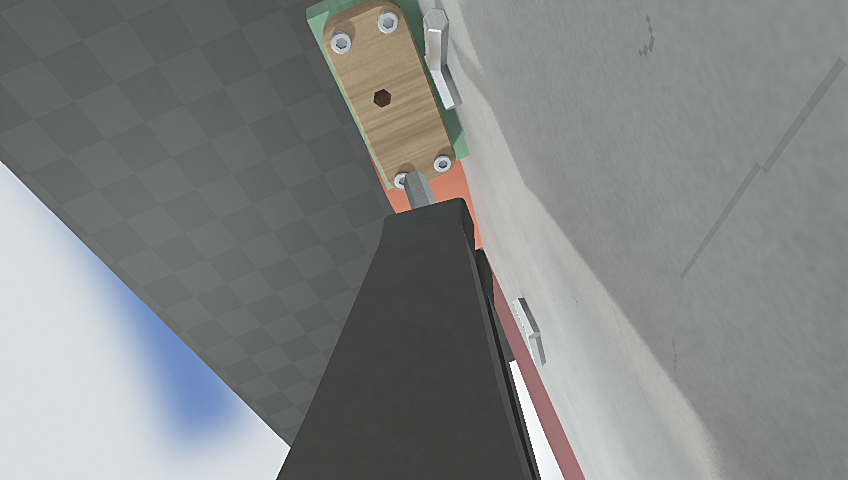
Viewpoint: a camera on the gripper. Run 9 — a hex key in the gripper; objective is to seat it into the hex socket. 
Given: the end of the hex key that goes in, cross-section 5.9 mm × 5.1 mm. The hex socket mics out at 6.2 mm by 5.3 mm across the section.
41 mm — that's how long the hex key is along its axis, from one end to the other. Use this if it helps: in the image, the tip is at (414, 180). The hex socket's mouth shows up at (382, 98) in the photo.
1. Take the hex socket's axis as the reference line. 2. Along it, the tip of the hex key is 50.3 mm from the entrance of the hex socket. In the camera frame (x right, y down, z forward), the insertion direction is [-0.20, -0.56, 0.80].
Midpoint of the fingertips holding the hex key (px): (439, 246)
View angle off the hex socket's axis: 21°
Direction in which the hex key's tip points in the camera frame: [-0.20, -0.56, 0.80]
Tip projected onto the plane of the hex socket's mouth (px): (385, 105)
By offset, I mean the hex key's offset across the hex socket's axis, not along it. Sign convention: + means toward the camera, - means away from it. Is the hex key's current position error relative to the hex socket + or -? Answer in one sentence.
The error is -.
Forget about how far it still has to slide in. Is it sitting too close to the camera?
No
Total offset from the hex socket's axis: 2.5 mm
